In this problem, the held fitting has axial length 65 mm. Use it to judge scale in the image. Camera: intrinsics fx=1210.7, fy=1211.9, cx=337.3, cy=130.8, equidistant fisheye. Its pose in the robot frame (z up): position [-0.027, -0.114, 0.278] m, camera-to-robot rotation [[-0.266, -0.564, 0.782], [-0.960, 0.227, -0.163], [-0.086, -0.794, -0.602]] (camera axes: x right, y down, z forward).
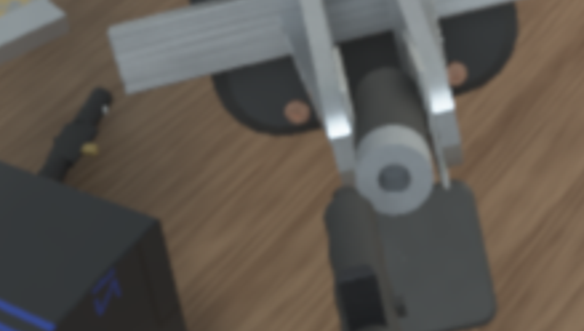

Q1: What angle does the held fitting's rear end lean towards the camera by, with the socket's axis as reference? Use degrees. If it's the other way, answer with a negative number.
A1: -1

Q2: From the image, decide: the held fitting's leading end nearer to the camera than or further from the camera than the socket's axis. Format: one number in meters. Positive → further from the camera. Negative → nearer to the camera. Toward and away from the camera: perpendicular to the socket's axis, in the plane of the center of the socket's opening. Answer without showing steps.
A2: 0.0002

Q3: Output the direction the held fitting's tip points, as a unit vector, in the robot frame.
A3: [0.96, -0.17, -0.23]

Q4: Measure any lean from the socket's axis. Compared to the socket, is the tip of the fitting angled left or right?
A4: Left.

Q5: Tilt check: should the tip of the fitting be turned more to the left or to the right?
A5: right

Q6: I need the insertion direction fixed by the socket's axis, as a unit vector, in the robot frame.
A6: [0.94, -0.25, -0.25]

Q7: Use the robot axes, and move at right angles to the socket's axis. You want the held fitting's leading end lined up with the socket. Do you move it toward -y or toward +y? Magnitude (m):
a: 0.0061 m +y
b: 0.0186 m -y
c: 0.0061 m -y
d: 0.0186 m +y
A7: c

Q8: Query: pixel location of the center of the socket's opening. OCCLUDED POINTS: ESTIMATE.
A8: [394, 179]

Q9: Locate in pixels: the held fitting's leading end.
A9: [346, 197]

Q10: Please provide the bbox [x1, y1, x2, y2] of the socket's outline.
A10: [377, 164, 410, 194]

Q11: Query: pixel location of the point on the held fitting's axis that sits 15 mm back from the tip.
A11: [356, 255]

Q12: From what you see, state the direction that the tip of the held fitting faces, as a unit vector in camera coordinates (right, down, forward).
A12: [-0.07, -0.40, 0.91]

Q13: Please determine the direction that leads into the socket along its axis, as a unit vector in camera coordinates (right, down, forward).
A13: [0.01, -0.38, 0.92]

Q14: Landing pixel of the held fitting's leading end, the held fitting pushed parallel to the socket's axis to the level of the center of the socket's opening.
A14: [346, 182]
